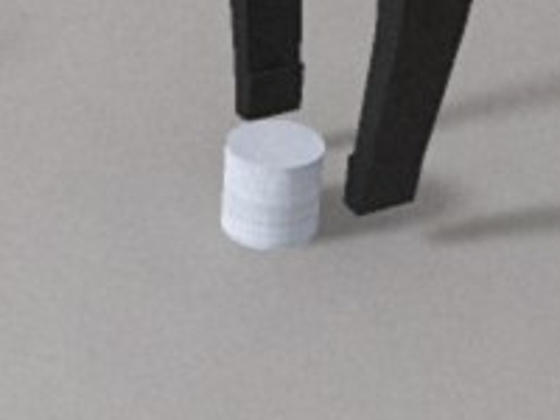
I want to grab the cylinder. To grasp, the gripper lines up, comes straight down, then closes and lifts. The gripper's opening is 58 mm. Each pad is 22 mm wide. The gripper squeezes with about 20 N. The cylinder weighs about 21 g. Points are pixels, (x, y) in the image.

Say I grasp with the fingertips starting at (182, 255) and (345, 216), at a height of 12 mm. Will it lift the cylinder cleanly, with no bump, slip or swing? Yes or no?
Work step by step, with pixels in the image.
Way in: clear.
The fingers overlap it by 18 mm from their tips.
They only catch its edge, so the first finger pushes it aside.
Answer: No
